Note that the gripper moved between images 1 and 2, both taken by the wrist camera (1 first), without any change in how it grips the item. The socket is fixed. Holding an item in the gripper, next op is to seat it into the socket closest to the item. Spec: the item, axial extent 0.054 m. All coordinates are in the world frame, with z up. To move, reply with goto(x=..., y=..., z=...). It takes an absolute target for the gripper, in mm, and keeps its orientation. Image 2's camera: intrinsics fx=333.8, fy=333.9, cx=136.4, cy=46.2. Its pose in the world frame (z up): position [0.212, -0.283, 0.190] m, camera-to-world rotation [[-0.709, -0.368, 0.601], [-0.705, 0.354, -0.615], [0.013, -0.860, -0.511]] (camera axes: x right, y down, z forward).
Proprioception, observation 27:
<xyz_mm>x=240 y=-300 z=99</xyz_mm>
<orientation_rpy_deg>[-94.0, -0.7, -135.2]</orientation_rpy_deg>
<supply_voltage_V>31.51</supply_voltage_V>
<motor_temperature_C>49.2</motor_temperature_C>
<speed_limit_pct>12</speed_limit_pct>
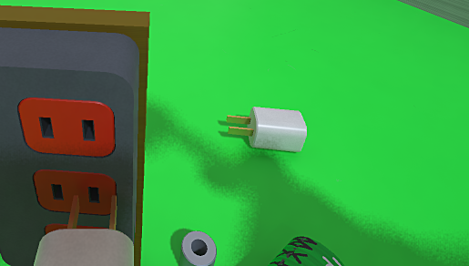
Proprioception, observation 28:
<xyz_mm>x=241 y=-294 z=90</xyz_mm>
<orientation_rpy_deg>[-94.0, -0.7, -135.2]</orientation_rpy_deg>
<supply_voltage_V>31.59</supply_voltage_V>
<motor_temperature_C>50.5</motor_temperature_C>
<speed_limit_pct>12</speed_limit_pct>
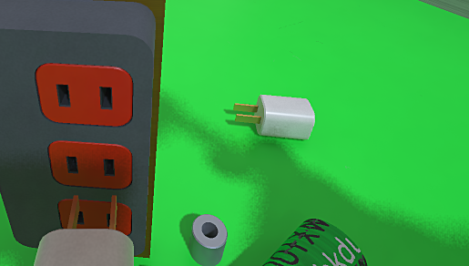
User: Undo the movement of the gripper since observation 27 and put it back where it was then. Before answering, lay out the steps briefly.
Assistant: Now at x=241 y=-294 z=90
Move by x=-1 y=-6 z=9
x: 241 - 1 = 240
y: -294 - 6 = -300
z: 90 + 9 = 99
Answer: goto(x=240, y=-300, z=99)
